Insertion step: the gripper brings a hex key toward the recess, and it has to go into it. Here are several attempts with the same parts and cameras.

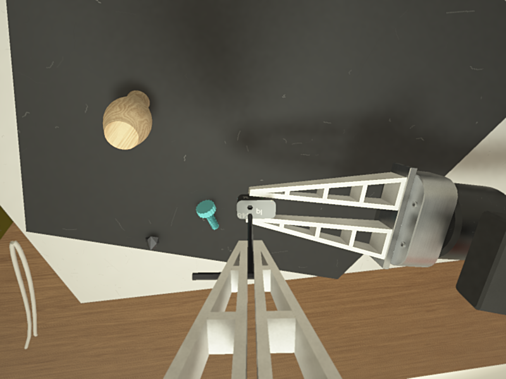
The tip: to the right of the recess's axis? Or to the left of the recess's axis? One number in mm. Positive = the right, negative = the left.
0.0
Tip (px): [250, 215]
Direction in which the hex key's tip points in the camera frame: [-0.01, -0.27, 0.96]

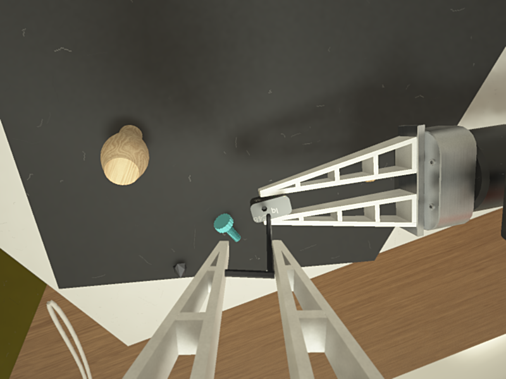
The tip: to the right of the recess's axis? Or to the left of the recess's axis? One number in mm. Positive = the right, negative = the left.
1.7
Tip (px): [268, 215]
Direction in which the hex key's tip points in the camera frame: [0.04, -0.27, 0.96]
